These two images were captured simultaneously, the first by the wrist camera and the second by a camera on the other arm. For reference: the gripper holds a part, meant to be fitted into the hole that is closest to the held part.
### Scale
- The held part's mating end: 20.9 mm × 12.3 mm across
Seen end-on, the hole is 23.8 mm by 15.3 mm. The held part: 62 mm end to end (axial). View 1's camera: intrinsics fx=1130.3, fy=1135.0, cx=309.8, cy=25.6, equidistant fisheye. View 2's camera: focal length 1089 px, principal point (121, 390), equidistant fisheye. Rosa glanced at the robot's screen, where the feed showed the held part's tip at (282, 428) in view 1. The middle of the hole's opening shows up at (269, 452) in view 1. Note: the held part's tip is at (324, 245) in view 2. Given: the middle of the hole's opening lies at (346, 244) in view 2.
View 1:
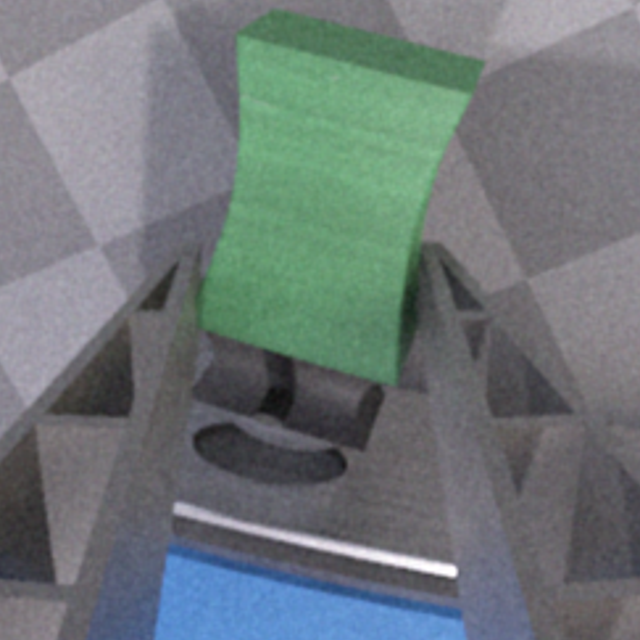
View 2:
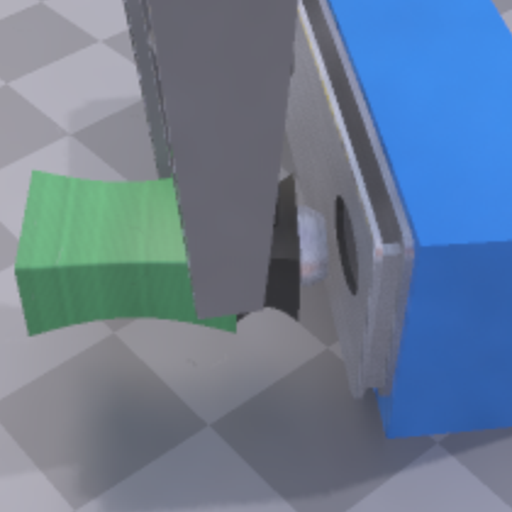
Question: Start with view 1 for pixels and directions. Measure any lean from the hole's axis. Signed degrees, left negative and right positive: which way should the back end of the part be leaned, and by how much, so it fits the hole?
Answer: -6.1°
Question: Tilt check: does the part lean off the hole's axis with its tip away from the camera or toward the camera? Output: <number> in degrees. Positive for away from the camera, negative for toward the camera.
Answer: 0.6
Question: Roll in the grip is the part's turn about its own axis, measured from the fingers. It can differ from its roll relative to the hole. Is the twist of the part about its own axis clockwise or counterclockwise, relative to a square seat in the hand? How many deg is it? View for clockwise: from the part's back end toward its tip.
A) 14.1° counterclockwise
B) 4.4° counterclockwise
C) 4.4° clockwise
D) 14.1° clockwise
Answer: D
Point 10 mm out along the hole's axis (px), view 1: (273, 398)
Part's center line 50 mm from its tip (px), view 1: (348, 128)
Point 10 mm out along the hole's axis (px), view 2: (298, 247)
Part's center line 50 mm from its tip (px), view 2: (85, 249)
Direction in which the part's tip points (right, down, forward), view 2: [0.99, -0.01, -0.10]
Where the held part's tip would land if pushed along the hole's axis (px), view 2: (344, 244)
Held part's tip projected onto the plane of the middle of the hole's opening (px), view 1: (280, 450)
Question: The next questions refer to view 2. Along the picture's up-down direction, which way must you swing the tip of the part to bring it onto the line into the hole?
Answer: Upward
